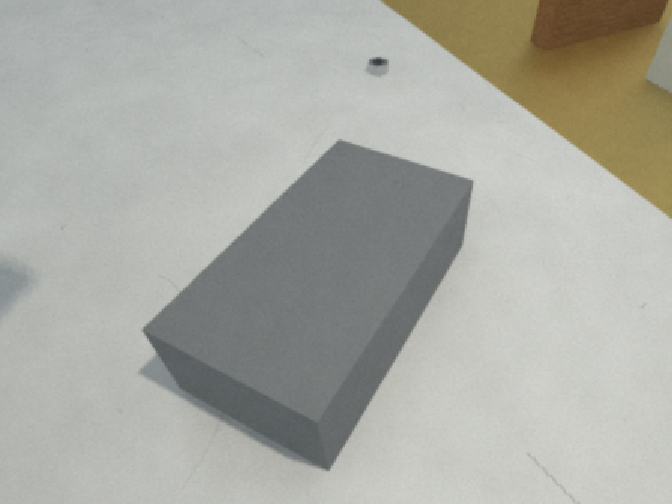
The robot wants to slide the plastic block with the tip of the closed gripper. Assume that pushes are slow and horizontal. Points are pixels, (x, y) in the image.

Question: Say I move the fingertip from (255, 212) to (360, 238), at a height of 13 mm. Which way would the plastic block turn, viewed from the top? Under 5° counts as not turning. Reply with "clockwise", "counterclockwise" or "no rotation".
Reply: clockwise
